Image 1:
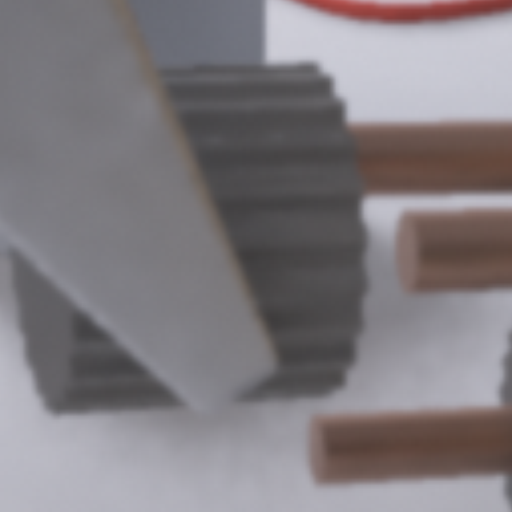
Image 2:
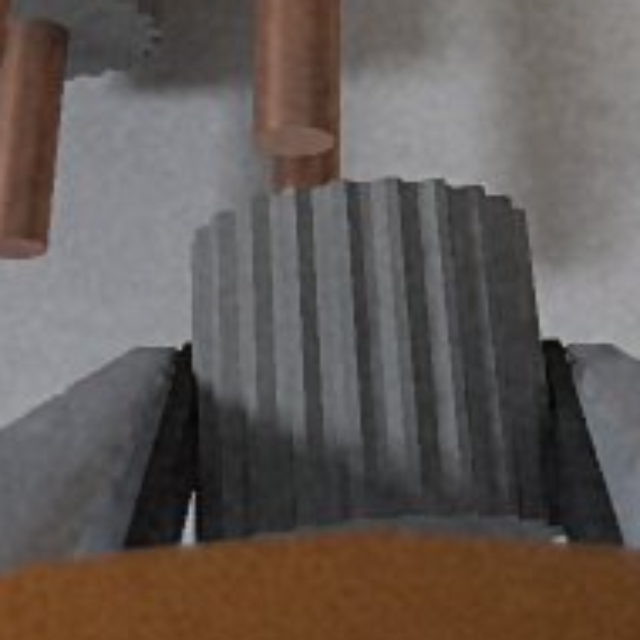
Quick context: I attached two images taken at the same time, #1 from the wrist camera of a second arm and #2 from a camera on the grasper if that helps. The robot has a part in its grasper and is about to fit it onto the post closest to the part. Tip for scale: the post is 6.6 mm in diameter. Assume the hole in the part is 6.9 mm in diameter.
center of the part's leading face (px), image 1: (317, 230)
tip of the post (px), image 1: (406, 252)
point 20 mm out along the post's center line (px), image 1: (153, 260)
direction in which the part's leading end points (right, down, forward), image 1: [0.93, -0.09, 0.34]
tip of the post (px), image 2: (293, 141)
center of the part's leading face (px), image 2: (359, 234)
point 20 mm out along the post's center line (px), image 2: (288, 410)
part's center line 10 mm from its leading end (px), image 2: (369, 375)
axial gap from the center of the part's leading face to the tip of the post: 8.5 mm
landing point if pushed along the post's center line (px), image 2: (358, 124)
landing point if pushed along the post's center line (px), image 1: (426, 227)

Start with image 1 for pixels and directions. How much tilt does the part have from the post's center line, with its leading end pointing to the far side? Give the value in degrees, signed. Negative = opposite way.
3

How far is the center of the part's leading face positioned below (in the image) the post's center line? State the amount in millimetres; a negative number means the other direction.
-1.8

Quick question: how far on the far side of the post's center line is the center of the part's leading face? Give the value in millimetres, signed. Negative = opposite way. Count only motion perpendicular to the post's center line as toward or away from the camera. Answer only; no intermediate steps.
-6.0

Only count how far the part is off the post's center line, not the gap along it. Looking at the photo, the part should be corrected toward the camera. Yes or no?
No

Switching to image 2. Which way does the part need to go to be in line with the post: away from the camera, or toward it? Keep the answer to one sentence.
It needs to go away from the camera.
